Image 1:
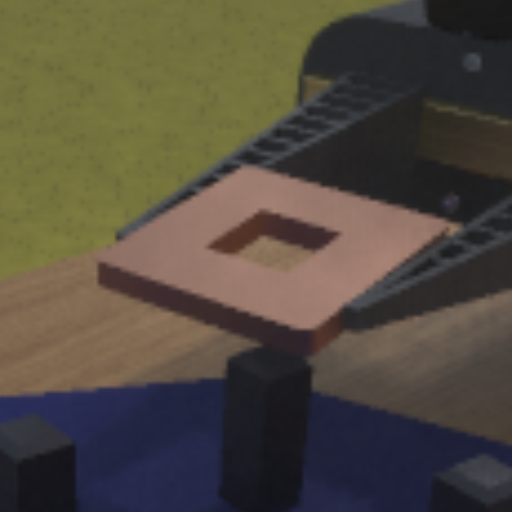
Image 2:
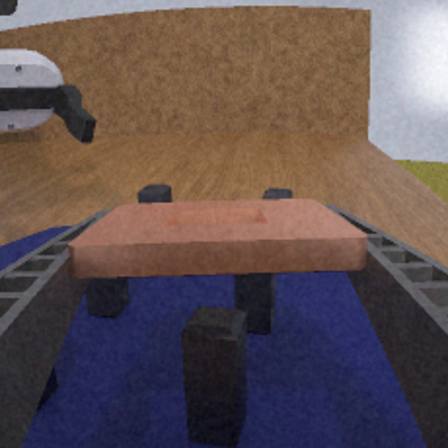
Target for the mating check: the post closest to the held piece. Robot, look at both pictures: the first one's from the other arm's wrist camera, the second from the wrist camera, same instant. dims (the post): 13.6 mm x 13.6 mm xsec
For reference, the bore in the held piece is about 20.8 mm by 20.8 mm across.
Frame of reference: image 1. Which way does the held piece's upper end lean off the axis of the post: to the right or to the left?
Left
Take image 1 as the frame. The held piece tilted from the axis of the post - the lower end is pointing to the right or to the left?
Right
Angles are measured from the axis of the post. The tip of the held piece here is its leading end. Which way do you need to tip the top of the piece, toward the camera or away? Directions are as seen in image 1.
away
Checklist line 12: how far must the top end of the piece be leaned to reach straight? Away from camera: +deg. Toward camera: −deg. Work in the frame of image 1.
7°
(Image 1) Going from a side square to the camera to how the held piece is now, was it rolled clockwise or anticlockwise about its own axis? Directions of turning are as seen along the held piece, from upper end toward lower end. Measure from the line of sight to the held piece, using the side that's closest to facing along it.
Clockwise
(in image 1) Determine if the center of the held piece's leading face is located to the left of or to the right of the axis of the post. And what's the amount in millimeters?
1 mm left
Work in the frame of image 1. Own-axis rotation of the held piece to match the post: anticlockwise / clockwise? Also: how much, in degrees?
14 degrees clockwise
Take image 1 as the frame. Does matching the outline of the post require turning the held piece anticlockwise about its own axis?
No
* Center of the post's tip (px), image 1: (270, 354)
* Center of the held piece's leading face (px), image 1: (274, 267)
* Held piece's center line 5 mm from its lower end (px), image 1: (274, 245)
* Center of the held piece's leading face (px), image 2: (217, 242)
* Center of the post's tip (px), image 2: (214, 316)
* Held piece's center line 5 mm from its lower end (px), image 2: (217, 221)
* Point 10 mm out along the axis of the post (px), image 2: (213, 279)
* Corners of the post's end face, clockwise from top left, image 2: (201, 305), (237, 309), (229, 328), (190, 323)
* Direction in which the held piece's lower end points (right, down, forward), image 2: [0.03, 0.96, 0.27]
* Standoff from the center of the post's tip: 19 mm
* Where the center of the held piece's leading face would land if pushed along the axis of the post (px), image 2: (219, 317)
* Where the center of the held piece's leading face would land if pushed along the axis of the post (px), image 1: (267, 352)
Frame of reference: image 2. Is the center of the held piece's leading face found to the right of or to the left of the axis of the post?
Right
